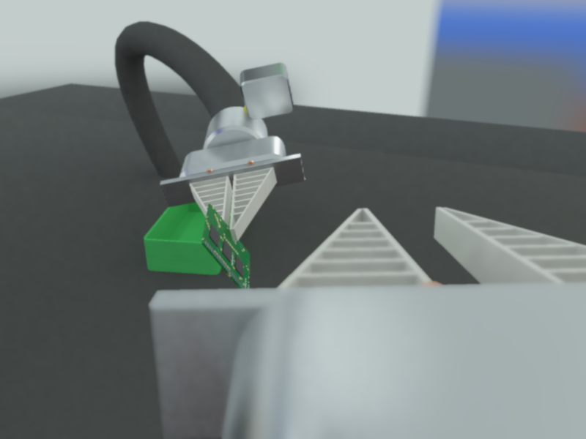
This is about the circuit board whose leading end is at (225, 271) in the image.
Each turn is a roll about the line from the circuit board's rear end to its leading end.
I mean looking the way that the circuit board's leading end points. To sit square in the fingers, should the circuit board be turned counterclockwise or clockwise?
Counterclockwise
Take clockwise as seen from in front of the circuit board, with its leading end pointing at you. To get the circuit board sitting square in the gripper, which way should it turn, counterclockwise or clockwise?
Clockwise
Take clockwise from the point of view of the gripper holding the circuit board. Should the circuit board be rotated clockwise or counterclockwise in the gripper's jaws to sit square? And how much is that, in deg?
19° counterclockwise
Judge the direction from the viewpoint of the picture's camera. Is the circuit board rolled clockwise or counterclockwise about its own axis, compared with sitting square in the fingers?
Counterclockwise
